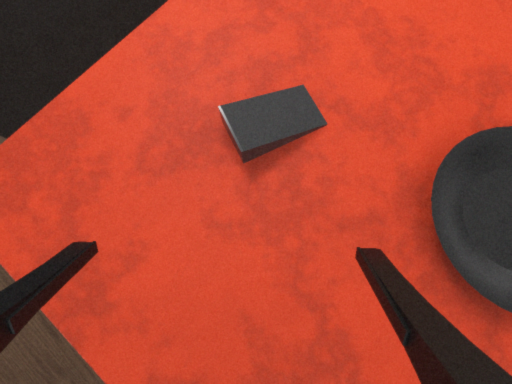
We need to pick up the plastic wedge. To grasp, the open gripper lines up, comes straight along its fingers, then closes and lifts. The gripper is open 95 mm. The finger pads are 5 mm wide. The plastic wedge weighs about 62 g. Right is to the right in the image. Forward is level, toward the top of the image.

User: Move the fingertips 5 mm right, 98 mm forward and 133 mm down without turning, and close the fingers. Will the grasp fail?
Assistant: Yes.

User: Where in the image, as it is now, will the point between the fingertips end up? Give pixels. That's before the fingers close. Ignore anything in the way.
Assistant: [251, 148]

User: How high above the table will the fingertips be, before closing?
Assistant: 9 mm

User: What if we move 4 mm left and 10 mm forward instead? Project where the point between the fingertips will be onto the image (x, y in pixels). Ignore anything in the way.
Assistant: [216, 221]

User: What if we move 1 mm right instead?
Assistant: [227, 249]

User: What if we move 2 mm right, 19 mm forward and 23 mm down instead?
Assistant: [237, 210]

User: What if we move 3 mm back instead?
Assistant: [225, 258]

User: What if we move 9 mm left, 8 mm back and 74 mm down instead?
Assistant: [224, 268]

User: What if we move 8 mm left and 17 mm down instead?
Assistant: [210, 252]

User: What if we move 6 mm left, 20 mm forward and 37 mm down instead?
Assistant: [223, 214]

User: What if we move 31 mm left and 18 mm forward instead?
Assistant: [145, 202]
